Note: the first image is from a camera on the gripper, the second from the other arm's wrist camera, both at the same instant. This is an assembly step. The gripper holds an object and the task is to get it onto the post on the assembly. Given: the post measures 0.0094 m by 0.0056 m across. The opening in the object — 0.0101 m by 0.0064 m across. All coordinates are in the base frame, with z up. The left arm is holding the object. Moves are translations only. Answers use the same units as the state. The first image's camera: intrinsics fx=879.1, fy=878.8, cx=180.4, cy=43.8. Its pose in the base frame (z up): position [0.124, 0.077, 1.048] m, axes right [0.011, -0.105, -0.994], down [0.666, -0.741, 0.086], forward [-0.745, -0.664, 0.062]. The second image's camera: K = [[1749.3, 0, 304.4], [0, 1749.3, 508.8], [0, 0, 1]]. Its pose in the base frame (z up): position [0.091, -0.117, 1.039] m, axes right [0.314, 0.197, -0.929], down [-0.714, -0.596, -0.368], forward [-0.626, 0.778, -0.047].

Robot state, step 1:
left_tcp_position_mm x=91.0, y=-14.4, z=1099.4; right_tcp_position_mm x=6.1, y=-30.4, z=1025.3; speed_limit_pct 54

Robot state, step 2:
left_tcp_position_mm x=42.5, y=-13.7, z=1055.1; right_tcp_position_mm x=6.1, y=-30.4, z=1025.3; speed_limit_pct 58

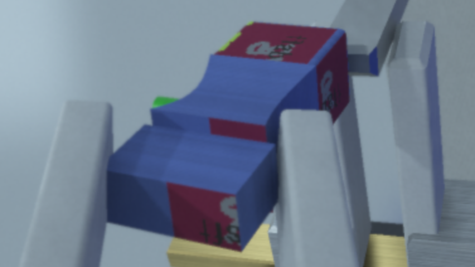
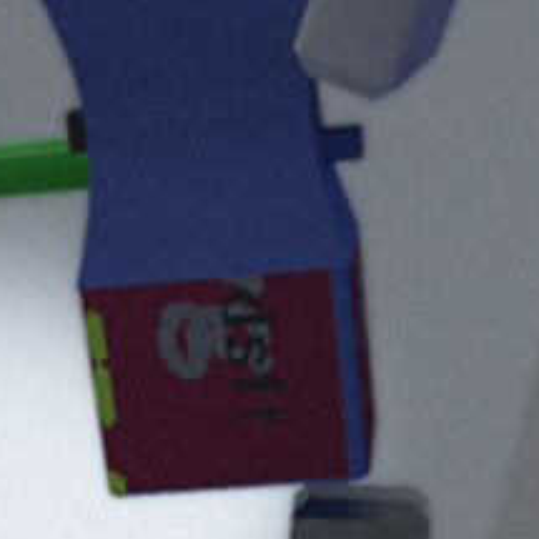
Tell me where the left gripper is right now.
x=42.5, y=-13.7, z=1055.1
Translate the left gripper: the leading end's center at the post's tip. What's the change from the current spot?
x=1.1, y=-0.2, z=-7.9
